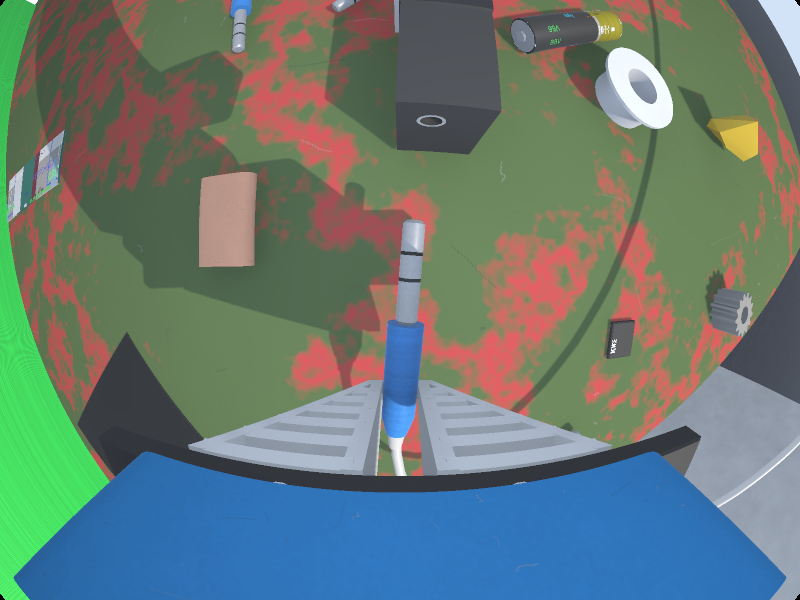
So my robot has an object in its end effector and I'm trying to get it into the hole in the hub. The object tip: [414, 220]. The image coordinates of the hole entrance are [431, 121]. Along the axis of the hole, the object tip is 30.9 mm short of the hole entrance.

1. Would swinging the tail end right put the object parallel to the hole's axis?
yes
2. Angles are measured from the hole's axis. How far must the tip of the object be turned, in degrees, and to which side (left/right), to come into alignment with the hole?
3 degrees, left
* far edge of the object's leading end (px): [414, 221]
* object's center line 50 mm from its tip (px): [400, 385]
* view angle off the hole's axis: 66 degrees
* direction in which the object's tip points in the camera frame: [0.08, -0.98, -0.16]
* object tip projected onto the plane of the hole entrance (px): [417, 120]
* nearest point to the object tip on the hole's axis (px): [429, 221]
